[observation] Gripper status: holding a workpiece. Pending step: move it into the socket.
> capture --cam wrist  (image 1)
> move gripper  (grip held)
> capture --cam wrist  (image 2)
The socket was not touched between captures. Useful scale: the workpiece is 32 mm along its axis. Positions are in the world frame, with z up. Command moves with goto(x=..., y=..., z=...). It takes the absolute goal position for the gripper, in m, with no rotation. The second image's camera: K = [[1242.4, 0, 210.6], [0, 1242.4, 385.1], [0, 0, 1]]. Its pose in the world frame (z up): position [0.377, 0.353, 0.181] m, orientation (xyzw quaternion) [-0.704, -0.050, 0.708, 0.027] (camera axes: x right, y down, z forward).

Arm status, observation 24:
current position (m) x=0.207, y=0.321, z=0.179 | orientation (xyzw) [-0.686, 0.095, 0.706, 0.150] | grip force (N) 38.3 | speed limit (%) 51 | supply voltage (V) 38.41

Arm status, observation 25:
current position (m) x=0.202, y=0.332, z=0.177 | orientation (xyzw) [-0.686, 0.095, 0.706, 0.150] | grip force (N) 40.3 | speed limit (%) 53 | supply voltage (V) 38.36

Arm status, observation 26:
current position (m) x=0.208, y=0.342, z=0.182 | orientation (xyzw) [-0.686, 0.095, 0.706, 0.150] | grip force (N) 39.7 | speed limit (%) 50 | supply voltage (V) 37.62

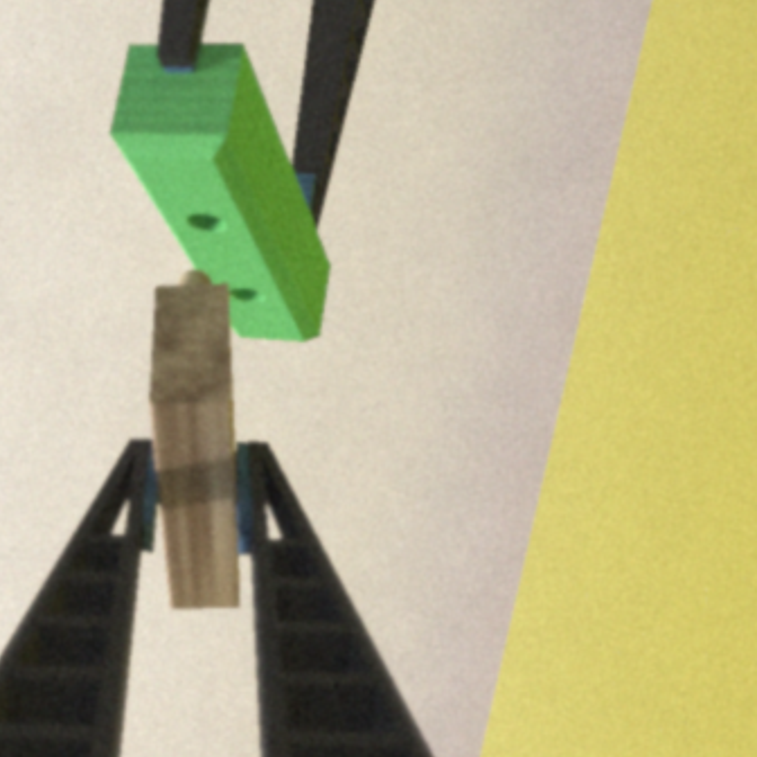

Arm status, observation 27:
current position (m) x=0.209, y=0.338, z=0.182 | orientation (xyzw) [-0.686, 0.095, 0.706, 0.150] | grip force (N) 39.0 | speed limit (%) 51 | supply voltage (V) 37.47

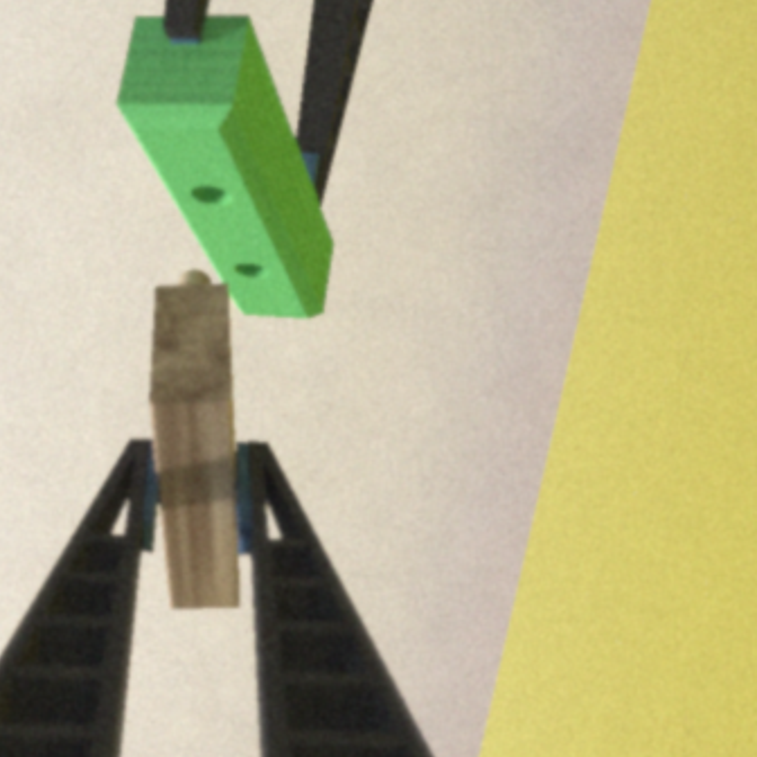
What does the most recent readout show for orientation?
[-0.686, 0.095, 0.706, 0.150]

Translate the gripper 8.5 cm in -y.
goto(x=0.209, y=0.253, z=0.182)
